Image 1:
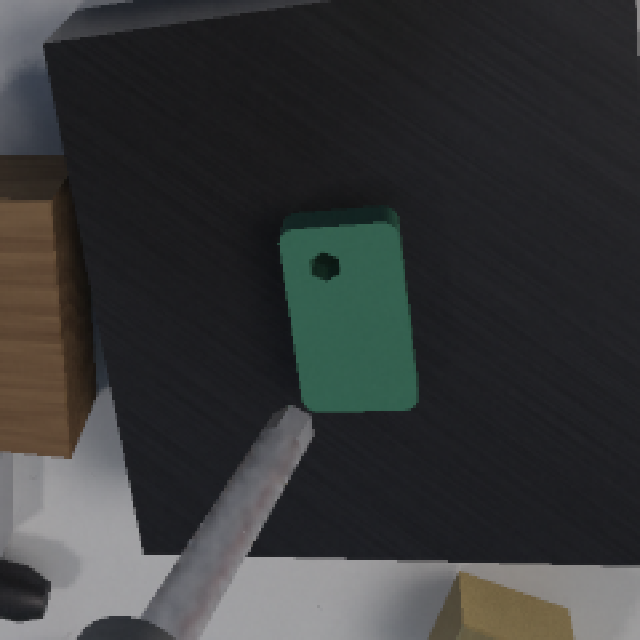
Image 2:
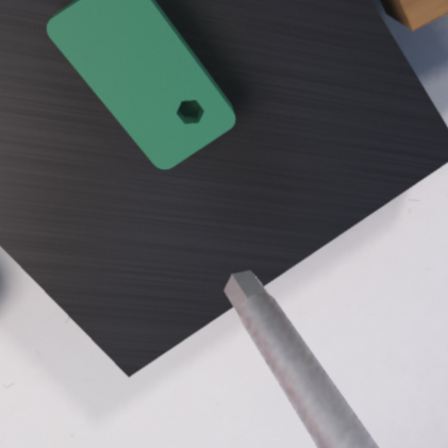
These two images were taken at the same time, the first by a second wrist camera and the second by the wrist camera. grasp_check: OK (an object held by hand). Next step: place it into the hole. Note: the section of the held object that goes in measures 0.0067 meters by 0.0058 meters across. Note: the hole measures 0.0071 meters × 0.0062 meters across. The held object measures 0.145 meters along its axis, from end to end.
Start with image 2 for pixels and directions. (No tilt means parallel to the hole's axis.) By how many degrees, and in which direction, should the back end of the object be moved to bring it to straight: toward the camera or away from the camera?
3.4°, toward the camera

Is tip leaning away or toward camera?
toward

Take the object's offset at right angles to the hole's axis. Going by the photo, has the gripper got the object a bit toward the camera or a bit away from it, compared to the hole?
A bit away from the camera, 10.5 mm.

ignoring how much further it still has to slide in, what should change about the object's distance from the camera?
make it closer

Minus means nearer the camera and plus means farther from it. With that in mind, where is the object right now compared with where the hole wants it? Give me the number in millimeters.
+10.5 mm

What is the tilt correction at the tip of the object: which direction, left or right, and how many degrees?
Right, 11.1°

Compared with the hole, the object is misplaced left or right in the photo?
Right
